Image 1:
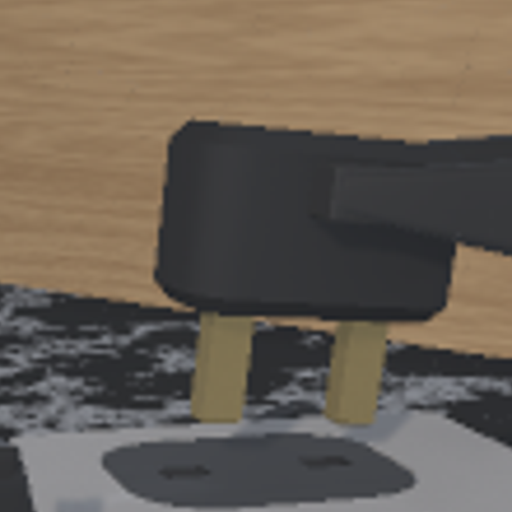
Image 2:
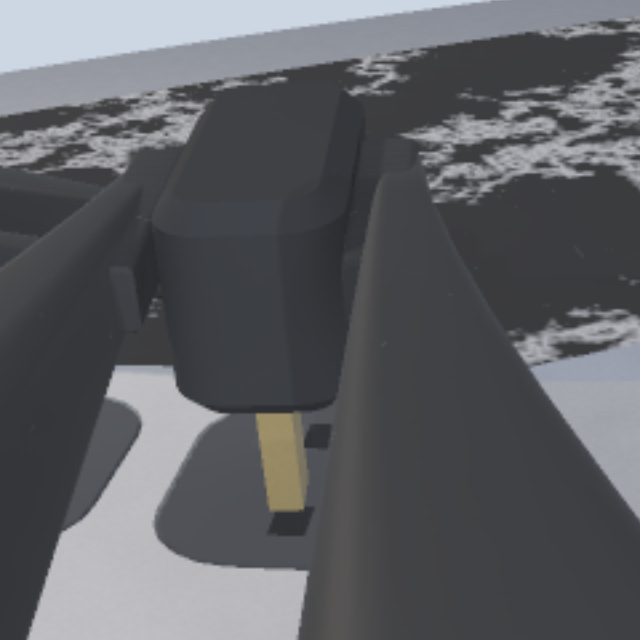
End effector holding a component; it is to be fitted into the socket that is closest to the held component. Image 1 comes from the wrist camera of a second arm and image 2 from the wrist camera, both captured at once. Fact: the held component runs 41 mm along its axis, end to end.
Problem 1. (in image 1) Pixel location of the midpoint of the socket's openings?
[256, 467]
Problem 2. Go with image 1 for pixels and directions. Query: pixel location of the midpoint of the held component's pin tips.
[282, 421]
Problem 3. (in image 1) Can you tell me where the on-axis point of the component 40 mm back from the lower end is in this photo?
[321, 141]
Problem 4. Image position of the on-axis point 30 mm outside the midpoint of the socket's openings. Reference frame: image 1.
[264, 262]
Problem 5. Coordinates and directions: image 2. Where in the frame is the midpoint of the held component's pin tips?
[298, 445]
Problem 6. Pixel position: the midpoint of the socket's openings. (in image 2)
[307, 476]
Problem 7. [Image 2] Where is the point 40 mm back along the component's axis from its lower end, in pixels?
[264, 145]
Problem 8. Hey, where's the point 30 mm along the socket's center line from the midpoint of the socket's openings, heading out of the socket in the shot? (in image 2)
[287, 258]
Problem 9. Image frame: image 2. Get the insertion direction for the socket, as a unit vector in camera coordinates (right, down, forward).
[0.03, 0.96, 0.28]
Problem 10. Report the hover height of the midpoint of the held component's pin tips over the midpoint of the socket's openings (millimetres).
6.6 mm
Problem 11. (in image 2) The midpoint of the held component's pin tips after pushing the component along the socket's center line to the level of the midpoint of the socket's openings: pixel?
[303, 491]
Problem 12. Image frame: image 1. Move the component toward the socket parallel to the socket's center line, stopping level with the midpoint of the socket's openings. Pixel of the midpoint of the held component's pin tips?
[280, 464]
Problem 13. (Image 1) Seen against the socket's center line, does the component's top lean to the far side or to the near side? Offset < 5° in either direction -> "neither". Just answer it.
neither
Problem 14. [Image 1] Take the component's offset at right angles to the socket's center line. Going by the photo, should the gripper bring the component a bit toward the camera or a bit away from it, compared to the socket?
A bit toward the camera, 1.6 mm.
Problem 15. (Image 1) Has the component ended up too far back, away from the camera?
Yes
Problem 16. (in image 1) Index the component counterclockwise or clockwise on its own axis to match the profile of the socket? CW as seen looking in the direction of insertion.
clockwise
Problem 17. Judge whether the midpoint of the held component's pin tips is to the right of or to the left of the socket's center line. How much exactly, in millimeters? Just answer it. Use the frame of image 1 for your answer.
right, 3.6 mm
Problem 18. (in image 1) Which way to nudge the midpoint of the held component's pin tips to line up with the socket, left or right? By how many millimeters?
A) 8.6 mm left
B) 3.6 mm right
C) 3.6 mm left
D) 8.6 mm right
C
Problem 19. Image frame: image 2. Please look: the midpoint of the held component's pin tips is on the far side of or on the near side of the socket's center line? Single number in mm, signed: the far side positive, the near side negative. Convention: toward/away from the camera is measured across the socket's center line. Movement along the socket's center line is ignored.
-3.9
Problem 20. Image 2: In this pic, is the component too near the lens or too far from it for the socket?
Too near
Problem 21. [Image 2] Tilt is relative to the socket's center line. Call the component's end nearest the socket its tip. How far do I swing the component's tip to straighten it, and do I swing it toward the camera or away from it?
5°, toward the camera
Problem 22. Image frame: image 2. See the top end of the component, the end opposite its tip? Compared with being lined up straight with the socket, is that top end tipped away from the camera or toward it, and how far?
Toward the camera, 5 degrees.
